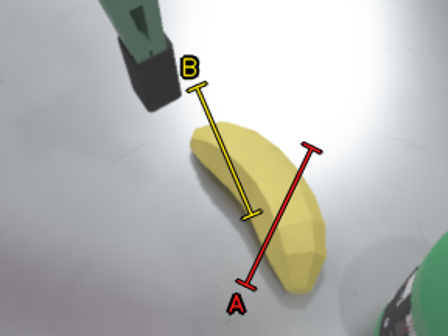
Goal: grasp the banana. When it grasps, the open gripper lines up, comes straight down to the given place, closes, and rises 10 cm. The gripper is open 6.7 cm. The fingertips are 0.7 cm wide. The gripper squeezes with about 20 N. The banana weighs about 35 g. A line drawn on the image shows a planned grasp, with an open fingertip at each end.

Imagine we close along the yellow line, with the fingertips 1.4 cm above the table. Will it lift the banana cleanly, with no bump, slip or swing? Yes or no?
No
